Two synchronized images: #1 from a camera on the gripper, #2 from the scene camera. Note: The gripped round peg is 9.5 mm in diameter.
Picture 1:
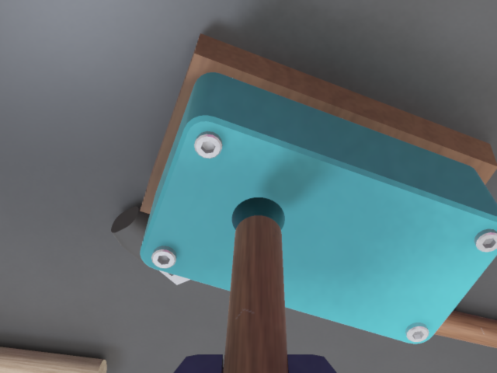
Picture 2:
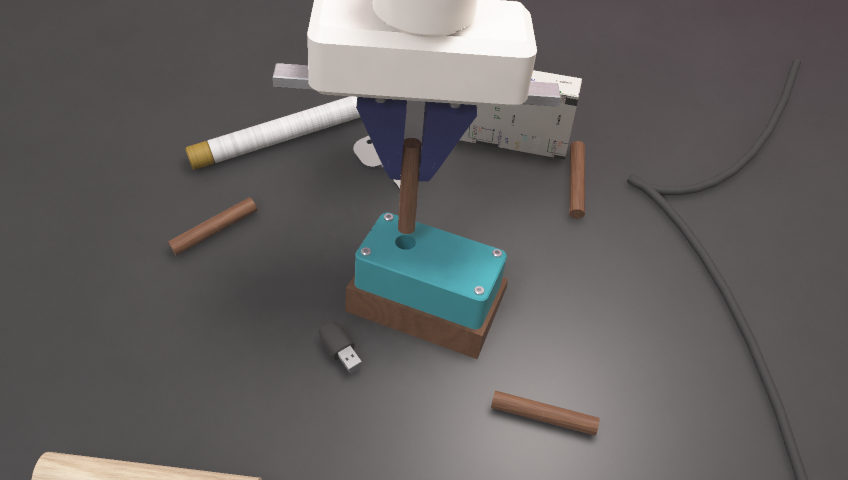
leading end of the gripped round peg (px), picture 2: (406, 228)
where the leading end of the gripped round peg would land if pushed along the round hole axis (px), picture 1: (258, 211)
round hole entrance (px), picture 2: (405, 242)
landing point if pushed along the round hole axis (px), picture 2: (405, 239)
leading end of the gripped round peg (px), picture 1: (258, 235)

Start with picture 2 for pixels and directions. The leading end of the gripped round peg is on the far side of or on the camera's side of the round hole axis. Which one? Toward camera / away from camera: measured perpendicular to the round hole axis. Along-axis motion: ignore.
far side

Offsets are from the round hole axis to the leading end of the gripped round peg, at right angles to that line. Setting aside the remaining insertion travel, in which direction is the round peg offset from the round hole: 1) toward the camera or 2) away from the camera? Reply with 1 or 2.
2
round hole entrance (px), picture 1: (258, 219)

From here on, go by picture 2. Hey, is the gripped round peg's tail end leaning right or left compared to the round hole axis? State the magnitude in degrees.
left, 1°

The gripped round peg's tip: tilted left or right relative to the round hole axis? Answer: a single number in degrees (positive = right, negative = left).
1
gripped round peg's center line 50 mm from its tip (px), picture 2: (411, 152)

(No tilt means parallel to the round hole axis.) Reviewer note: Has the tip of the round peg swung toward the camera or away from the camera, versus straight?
The tip has swung 4° toward the camera.
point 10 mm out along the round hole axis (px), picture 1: (258, 248)
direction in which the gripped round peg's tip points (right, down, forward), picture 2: [-0.06, 0.77, 0.64]
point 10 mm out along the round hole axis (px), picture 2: (406, 229)

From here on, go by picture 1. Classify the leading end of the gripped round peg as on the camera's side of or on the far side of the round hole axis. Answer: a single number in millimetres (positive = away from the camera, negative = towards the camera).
-2

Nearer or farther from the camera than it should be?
nearer
